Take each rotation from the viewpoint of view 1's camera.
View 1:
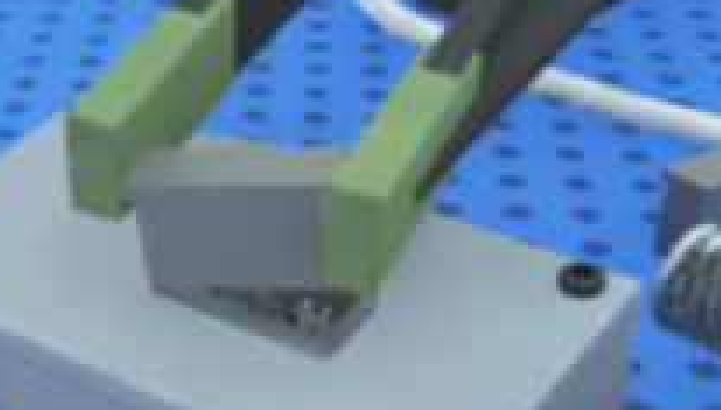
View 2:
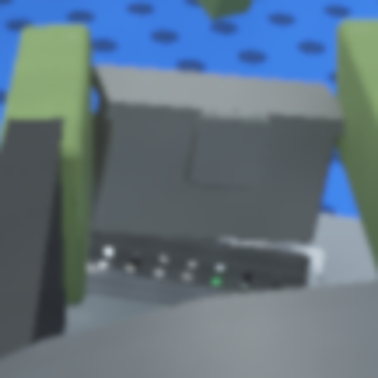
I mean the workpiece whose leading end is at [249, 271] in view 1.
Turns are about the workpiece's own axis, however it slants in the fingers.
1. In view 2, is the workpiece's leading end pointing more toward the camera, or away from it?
Away
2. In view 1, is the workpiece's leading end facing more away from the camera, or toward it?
Away
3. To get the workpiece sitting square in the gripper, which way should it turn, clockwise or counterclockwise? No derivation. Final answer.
Clockwise
